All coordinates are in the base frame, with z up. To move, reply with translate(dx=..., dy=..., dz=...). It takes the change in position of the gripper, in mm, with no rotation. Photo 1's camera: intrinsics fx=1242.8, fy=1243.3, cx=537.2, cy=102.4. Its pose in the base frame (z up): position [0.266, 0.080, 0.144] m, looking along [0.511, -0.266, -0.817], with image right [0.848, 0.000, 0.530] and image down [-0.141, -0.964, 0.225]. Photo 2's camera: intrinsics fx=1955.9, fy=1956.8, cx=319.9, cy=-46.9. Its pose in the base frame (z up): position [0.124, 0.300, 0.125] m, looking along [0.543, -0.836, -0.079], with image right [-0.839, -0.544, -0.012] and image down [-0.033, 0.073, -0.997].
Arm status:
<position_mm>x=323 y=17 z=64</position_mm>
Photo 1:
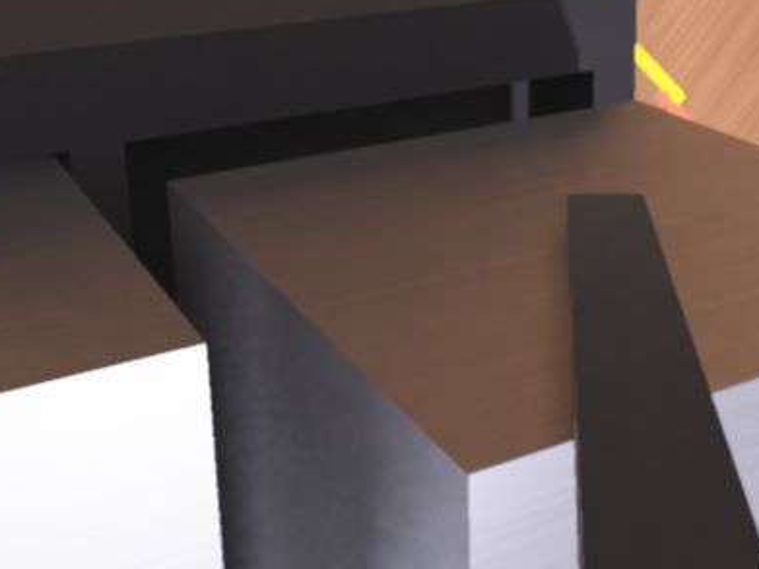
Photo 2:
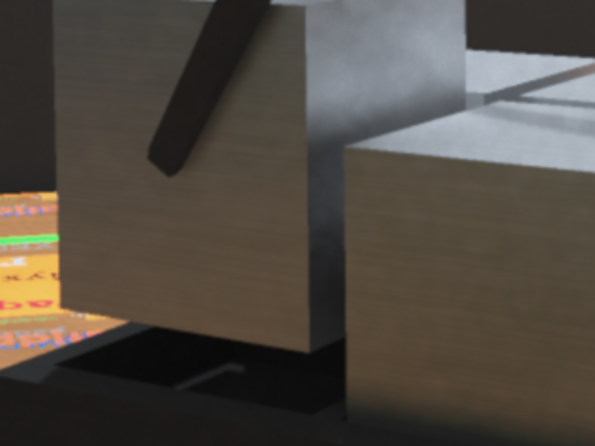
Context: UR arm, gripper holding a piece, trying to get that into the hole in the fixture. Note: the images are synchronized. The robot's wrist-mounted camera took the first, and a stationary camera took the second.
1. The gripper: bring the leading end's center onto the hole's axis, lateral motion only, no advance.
translate(dx=0, dy=0, dz=0)
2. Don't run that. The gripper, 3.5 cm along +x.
translate(dx=35, dy=0, dz=0)
